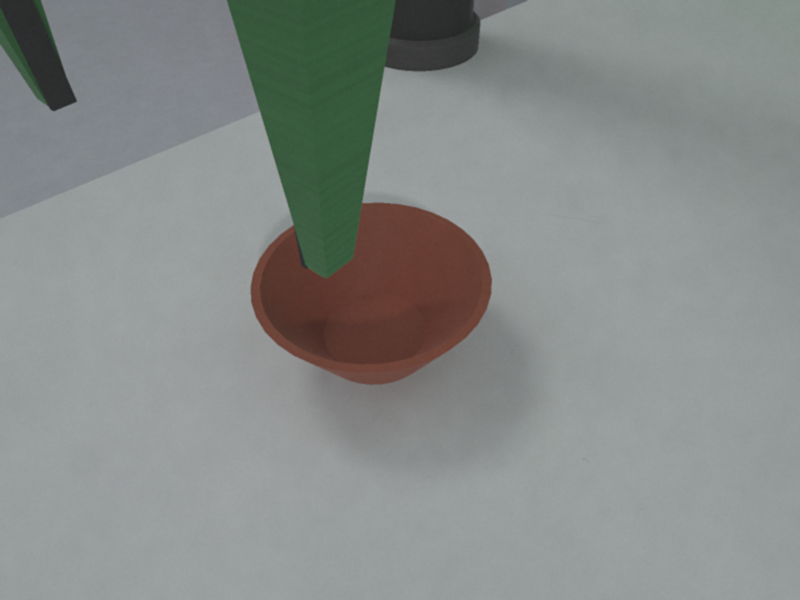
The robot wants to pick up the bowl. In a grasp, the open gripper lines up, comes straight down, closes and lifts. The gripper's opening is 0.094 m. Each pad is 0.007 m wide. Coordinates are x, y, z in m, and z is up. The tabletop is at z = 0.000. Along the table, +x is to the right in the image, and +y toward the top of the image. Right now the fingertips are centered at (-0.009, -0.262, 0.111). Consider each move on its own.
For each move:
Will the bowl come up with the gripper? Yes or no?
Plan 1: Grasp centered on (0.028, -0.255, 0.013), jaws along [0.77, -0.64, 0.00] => No
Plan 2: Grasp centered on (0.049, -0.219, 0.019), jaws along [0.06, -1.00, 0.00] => Yes
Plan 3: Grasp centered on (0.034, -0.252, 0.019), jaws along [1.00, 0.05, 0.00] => No
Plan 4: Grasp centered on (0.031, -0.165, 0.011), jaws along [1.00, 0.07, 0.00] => No
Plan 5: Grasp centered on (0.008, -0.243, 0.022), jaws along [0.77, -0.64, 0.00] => No
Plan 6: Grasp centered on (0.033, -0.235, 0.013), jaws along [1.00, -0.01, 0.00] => Yes
